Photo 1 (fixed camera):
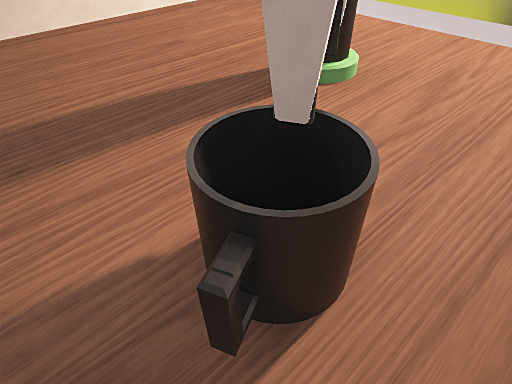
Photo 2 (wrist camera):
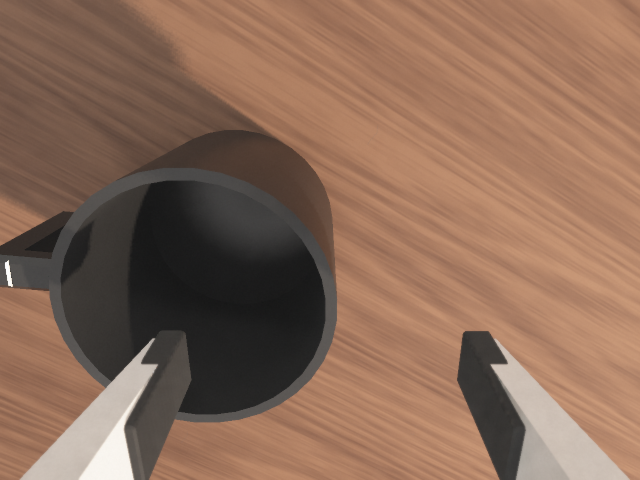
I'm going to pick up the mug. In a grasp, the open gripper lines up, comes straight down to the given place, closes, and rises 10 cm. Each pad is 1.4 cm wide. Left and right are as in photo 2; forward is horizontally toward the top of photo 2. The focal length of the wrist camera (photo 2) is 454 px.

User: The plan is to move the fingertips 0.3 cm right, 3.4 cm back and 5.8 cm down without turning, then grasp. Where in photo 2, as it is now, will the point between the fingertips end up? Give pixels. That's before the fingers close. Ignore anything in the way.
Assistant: (330, 343)

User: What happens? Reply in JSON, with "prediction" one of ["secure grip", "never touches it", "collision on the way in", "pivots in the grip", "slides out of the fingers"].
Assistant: {"prediction": "collision on the way in"}
